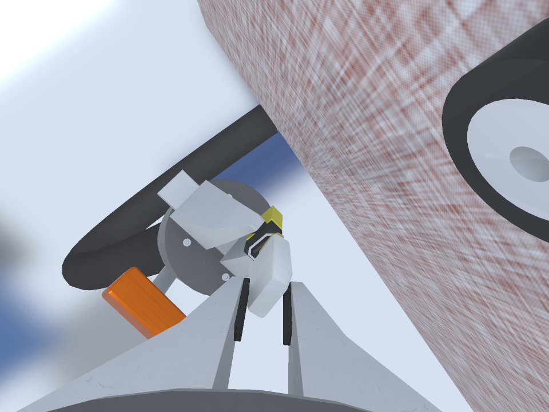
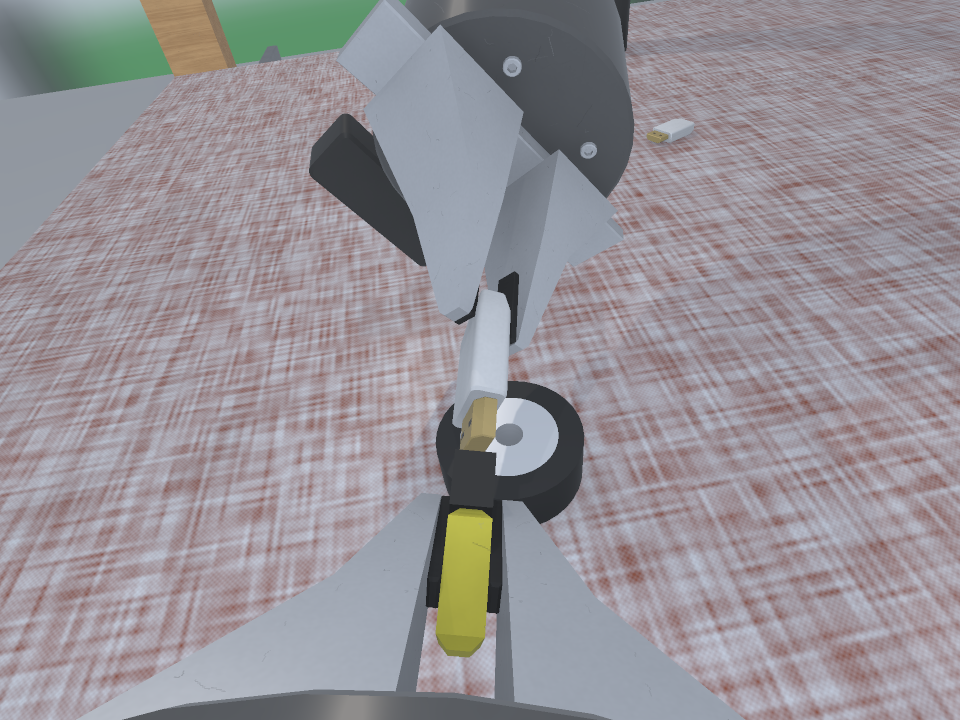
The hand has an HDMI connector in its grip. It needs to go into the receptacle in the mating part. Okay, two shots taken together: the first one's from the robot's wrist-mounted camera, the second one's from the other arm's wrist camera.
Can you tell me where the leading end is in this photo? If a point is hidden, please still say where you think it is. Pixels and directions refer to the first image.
[269, 245]
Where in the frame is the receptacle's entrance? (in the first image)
[262, 245]
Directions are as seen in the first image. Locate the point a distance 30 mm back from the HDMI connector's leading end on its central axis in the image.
[268, 284]
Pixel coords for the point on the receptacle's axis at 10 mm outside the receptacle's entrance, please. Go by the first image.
[261, 257]
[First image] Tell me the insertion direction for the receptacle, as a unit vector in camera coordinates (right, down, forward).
[0.03, -0.35, 0.94]
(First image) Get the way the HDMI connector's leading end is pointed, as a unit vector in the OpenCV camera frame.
[0.00, -0.32, 0.95]
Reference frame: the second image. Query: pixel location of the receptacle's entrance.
[474, 468]
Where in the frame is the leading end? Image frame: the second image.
[475, 450]
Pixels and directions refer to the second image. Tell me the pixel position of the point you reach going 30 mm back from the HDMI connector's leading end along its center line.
[484, 334]
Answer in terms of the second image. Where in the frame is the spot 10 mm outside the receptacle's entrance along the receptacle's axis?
[478, 421]
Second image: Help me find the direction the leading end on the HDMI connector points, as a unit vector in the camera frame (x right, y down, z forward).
[-0.07, 0.82, -0.57]
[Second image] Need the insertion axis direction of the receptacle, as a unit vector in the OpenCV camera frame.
[-0.07, 0.84, -0.54]
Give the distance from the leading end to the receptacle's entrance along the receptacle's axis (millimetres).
5.8 mm
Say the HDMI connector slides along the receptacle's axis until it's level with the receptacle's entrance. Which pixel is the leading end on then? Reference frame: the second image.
[472, 477]
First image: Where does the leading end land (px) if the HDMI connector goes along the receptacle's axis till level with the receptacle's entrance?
[270, 239]
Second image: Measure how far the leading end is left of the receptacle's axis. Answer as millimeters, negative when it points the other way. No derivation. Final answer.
0.2
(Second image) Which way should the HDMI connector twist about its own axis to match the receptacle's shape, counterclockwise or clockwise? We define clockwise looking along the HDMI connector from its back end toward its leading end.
clockwise
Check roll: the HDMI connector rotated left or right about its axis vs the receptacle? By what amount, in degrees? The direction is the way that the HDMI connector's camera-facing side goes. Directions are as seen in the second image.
right, 13 deg
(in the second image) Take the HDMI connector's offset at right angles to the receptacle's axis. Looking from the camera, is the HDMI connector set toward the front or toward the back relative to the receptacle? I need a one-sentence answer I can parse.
It is set toward the back.
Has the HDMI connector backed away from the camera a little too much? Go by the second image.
Yes
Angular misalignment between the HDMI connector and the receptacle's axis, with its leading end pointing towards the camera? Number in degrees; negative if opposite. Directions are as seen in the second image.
2
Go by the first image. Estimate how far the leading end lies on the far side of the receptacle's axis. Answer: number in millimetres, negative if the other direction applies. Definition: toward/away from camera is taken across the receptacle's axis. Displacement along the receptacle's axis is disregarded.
-3.8
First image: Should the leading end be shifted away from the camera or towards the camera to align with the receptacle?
away
